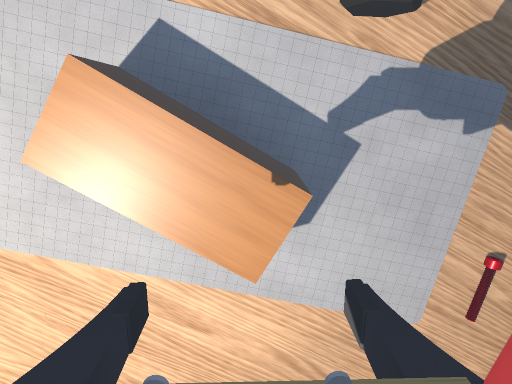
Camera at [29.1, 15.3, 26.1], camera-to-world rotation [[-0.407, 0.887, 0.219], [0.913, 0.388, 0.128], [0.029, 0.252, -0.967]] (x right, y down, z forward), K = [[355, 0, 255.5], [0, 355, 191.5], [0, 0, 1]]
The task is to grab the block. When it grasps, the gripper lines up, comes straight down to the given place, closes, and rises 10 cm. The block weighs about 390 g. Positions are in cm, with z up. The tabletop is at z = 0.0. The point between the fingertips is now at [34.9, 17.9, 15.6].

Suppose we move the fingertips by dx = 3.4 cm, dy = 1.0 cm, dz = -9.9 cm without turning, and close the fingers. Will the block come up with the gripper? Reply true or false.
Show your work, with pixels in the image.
Open fingertips: [186, 263] and [290, 261]
Their height above the table: 5.7 cm
Way in: clear.
The fingers overlap it by 1.5 cm from their tips.
They meet a corner or a slope.
That's too steep for friction to hold.
Answer: false

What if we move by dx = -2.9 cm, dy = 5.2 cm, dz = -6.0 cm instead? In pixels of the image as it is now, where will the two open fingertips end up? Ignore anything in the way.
[300, 221] and [431, 219]

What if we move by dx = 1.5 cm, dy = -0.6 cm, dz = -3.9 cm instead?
[145, 273] and [292, 272]

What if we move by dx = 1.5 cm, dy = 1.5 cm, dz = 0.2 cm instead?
[173, 353] and [364, 349]

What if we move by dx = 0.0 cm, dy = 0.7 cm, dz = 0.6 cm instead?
[164, 318] and [369, 314]

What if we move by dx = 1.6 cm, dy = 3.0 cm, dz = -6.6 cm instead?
[224, 275] and [345, 274]

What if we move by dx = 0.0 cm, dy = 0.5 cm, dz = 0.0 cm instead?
[163, 304] and [358, 301]

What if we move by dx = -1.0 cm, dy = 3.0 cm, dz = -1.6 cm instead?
[244, 283] and [414, 280]

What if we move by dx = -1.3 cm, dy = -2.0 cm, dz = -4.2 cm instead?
[140, 205] and [292, 203]
